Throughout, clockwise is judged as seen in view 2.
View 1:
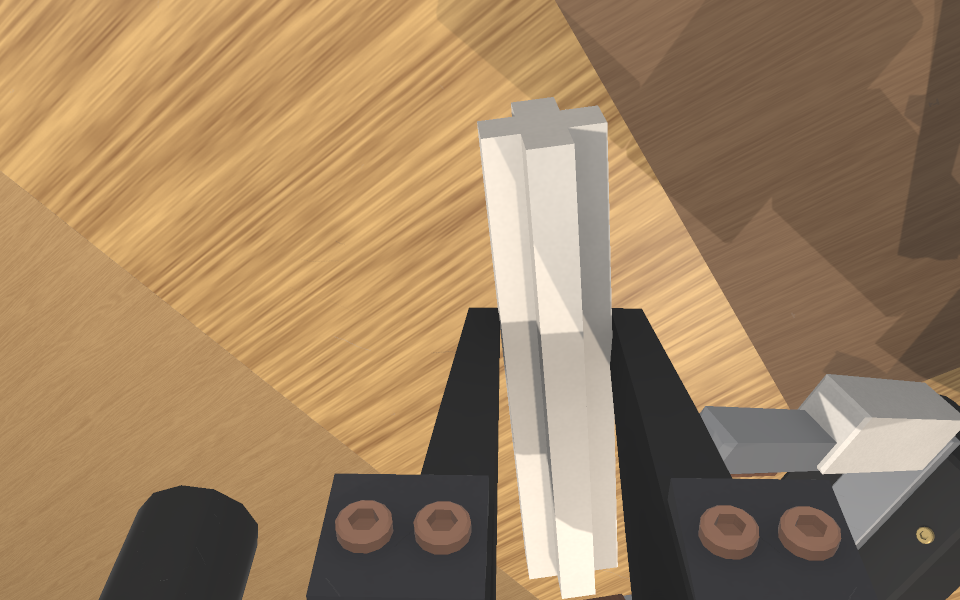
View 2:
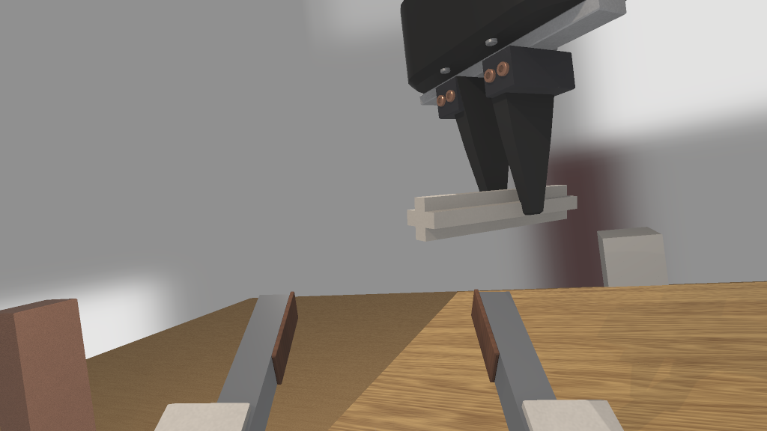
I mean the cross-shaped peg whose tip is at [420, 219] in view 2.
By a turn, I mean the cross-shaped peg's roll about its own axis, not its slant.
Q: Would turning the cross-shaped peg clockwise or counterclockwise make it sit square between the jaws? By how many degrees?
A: Counterclockwise, 6.7 degrees
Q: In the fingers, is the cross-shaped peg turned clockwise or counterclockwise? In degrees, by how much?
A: Clockwise, 6.7 degrees
